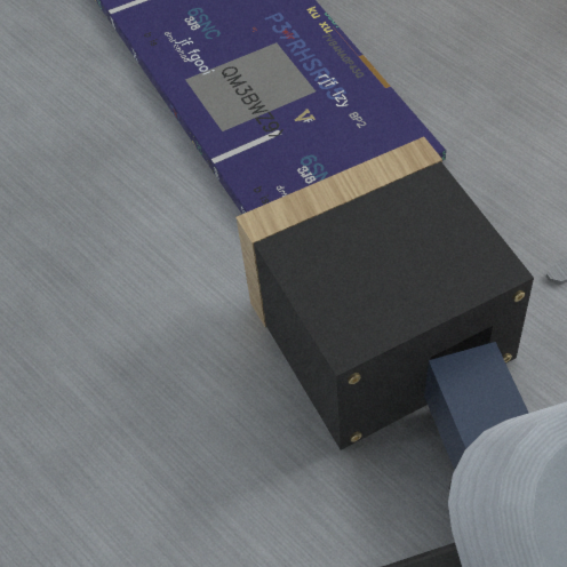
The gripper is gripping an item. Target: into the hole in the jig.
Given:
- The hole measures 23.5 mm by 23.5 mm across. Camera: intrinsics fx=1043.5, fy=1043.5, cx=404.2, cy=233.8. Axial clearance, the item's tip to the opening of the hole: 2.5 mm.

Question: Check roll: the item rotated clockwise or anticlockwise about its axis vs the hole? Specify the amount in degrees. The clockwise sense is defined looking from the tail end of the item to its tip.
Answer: clockwise, 2°
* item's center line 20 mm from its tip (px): (482, 422)
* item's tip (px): (459, 369)

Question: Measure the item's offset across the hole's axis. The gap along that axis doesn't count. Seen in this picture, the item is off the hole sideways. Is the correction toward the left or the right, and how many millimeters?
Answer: Toward the right, 1.9 mm

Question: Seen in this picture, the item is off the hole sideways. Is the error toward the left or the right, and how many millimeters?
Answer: Toward the left, 1.9 mm

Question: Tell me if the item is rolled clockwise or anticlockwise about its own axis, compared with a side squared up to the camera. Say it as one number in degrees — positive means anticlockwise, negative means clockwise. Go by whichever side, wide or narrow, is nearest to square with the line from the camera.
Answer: -17
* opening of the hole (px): (459, 359)

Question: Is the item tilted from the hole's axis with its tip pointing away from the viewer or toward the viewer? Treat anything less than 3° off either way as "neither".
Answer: away
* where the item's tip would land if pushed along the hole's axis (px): (455, 363)
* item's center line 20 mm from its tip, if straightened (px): (493, 417)

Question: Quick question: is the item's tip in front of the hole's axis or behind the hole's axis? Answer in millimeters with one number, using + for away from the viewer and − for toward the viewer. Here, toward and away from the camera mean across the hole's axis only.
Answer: 0.6

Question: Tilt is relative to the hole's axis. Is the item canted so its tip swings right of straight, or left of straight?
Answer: Right

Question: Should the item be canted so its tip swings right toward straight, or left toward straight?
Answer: Left
